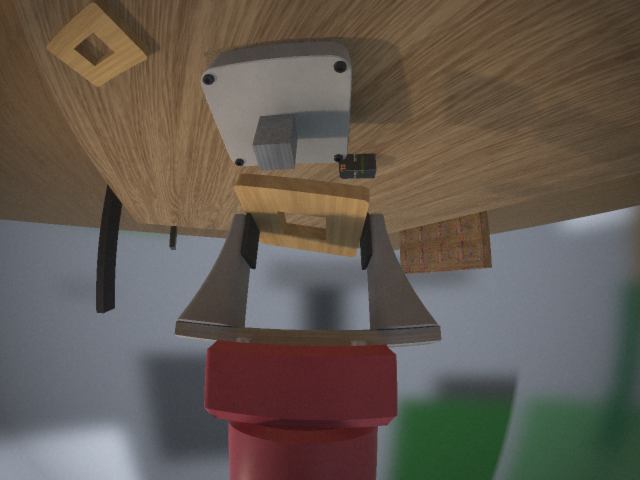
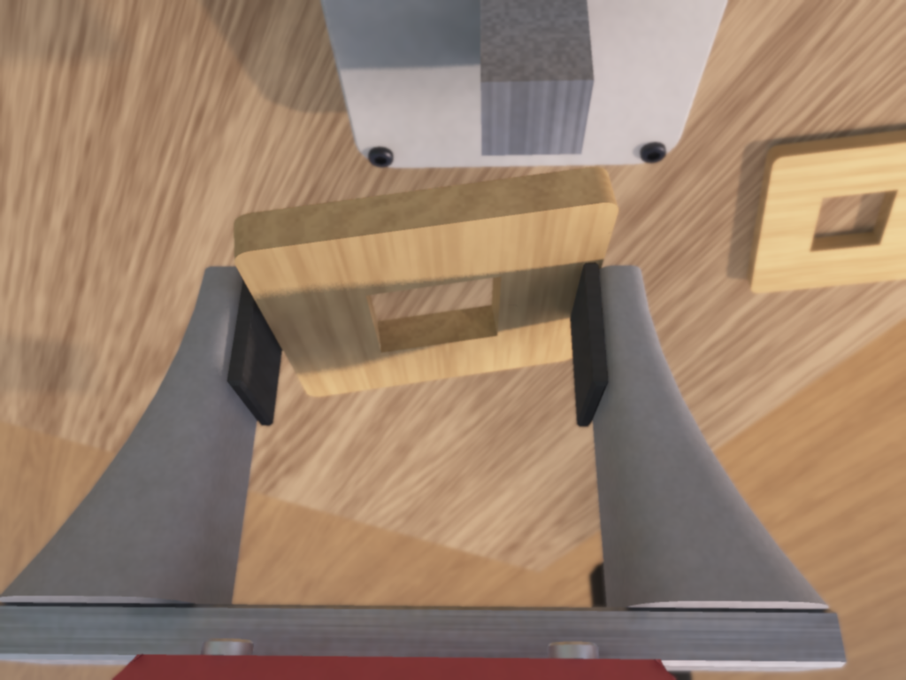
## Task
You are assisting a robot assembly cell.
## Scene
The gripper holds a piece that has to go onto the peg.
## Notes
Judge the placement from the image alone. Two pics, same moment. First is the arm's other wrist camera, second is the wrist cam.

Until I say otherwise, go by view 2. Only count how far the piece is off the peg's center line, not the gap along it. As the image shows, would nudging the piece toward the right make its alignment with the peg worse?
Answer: No

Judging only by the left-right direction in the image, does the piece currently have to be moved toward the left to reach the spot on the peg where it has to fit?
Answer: No
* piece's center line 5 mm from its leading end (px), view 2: [436, 313]
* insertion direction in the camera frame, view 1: [0.01, -0.90, 0.44]
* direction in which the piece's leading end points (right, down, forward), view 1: [0.17, -0.88, 0.43]
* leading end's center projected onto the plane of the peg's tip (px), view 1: [308, 157]
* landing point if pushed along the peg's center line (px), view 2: [436, 117]
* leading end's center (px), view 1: [305, 214]

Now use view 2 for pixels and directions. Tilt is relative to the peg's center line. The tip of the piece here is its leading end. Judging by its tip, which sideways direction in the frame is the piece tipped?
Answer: Left

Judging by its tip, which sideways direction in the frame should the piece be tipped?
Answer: Right
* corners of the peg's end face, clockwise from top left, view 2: [480, 82], [594, 79], [581, 154], [481, 155]
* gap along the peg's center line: 32.4 mm
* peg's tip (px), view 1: [274, 157]
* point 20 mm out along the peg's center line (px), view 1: [269, 190]
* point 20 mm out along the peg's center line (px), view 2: [538, 218]

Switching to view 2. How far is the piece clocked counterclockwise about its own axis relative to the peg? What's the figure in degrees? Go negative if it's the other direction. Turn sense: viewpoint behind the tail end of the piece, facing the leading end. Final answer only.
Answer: -1

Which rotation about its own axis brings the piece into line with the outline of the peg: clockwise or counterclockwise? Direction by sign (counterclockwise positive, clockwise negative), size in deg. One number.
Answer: 1
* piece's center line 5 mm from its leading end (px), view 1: [303, 225]
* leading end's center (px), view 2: [431, 284]

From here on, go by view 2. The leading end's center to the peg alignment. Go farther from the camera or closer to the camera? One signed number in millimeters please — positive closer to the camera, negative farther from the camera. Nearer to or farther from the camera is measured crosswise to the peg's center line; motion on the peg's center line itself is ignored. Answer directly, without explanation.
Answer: -1.2

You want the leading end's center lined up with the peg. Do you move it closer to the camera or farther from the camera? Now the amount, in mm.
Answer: farther, 1.2 mm
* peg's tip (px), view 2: [534, 120]
